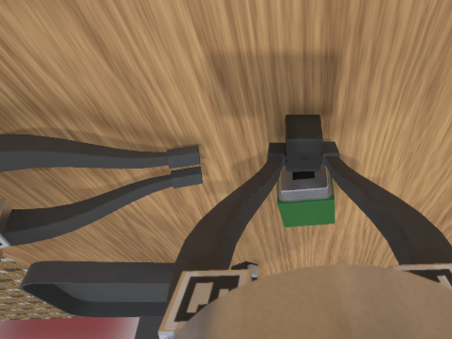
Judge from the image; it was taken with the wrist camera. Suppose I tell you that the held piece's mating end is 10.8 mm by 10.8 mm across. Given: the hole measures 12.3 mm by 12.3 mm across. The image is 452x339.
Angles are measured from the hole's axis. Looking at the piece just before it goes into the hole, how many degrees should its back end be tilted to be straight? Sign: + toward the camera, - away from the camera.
+3°
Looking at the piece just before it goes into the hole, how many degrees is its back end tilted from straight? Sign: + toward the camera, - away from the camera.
-3°
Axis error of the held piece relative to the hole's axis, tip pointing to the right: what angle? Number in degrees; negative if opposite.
-7
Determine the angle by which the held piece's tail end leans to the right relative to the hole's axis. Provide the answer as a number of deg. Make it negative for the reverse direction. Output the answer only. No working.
7
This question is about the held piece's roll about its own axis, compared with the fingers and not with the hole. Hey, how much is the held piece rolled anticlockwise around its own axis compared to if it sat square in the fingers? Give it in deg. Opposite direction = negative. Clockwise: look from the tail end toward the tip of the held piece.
0
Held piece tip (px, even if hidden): (302, 164)
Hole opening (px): (303, 169)
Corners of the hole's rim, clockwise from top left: (292, 161), (313, 159), (314, 177), (292, 179)
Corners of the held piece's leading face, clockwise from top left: (293, 157), (310, 156), (311, 171), (293, 171)
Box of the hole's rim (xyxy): [292, 159, 314, 179]
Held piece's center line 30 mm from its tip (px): (303, 127)
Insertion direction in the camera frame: [0.10, 0.64, 0.76]
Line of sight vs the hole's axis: 33°
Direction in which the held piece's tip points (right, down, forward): [-0.01, 0.69, 0.73]
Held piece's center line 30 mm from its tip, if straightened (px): (296, 130)
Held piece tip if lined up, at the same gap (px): (302, 164)
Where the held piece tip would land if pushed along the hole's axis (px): (303, 169)
